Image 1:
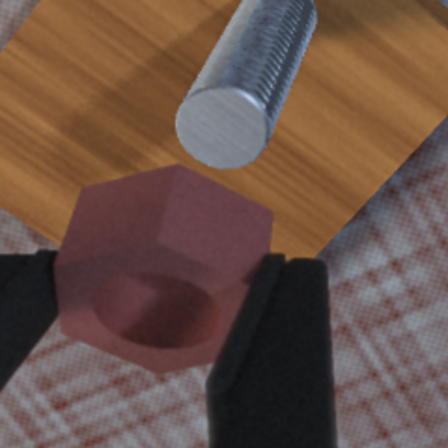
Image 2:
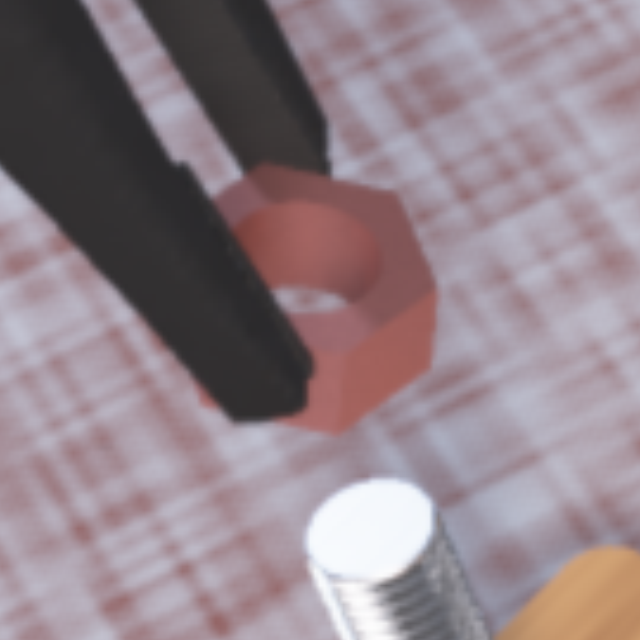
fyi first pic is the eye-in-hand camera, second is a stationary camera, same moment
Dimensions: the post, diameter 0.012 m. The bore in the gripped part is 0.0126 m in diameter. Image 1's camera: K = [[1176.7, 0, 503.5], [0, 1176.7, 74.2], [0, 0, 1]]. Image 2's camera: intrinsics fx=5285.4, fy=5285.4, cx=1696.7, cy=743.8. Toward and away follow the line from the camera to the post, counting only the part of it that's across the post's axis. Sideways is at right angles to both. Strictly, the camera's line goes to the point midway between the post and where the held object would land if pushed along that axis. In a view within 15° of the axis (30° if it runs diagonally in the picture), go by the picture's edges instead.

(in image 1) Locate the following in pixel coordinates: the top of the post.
[222, 129]
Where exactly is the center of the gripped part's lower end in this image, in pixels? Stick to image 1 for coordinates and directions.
[179, 232]
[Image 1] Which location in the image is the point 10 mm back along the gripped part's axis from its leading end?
[158, 310]
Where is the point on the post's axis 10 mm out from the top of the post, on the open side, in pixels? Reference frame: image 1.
[202, 167]
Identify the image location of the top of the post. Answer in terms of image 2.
[370, 528]
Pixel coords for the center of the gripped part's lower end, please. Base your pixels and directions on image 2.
[297, 342]
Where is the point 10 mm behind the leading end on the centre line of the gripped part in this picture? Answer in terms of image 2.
[303, 259]
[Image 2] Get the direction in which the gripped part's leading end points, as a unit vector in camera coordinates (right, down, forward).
[-0.24, 0.62, 0.74]
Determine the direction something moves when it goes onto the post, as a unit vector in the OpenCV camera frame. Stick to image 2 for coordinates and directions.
[0.09, 0.61, 0.79]
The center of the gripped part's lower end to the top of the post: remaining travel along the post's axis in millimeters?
23.3 mm
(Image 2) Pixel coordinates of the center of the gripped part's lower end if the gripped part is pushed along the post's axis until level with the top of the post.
[377, 522]
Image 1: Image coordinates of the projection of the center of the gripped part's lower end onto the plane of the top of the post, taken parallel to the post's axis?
[227, 133]
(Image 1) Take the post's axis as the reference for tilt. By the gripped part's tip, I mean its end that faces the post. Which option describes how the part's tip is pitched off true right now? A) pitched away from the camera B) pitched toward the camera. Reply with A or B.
B
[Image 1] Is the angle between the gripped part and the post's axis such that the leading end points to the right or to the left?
left
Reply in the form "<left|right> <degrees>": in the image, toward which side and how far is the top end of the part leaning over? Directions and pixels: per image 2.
right 18.0
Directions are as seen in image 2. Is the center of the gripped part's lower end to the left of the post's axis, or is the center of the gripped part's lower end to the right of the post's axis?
right
